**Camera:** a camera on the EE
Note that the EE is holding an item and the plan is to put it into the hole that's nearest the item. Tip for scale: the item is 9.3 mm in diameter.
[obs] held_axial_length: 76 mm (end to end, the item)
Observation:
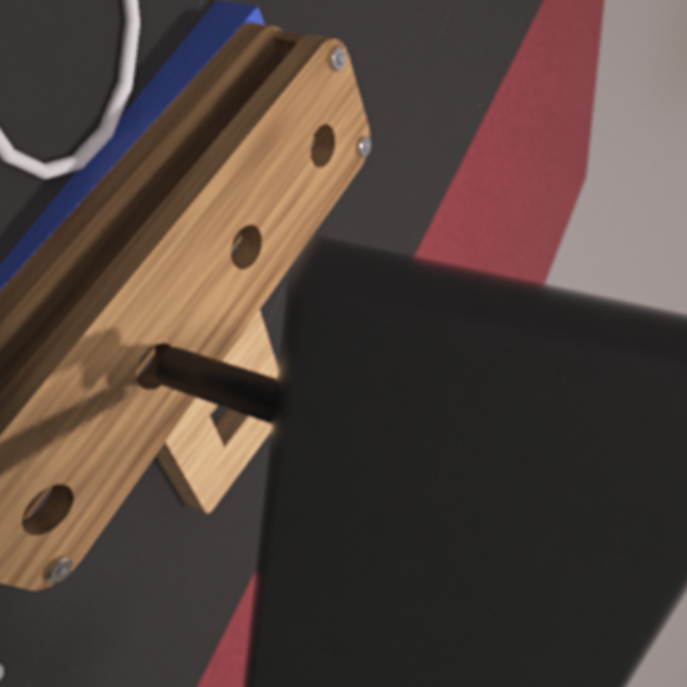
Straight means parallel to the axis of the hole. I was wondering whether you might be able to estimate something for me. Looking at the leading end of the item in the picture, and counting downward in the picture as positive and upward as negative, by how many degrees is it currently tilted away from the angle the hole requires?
+5°

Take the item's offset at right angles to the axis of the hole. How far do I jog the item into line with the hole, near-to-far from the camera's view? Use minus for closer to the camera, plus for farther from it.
-2 mm

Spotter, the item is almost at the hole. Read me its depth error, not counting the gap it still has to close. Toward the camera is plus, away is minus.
-2 mm

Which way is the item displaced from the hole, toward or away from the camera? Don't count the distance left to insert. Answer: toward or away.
away

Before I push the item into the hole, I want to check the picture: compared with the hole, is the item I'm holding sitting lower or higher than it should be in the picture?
higher

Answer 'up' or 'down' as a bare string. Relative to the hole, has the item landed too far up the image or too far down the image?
up

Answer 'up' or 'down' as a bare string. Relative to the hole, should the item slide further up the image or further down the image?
down

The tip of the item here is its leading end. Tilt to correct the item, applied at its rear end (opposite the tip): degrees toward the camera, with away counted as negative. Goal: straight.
-3°

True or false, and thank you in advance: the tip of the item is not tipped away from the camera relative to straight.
False

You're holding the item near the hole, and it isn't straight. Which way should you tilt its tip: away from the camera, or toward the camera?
toward
